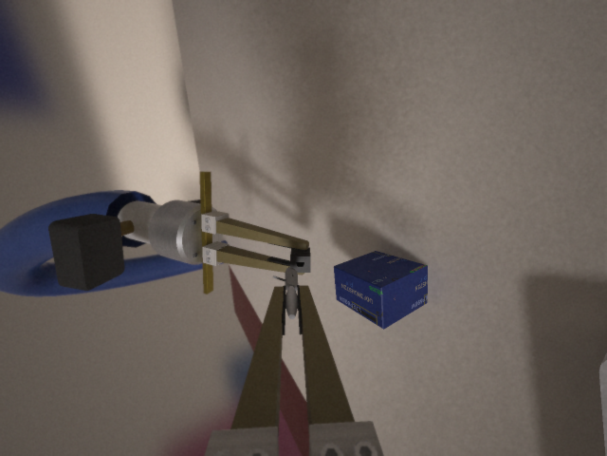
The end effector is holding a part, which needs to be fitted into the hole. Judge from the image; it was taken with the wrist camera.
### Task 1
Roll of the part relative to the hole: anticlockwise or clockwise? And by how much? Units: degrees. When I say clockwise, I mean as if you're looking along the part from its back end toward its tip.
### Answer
Hard to tell from this view: somewhere between 34° clockwise and 1° clockwise. A closer look or another angle would help.

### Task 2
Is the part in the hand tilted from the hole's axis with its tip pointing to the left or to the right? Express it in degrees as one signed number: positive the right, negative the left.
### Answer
-3
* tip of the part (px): x=291, y=268
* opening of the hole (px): x=300, y=264
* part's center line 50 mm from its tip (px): x=291, y=302
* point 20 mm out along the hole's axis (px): x=299, y=274
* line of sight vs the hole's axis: 22°
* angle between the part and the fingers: 0°
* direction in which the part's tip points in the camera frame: [-0.06, -0.24, 0.97]
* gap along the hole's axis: 4 mm
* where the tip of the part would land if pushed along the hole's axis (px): x=291, y=266
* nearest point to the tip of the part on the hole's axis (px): x=300, y=266
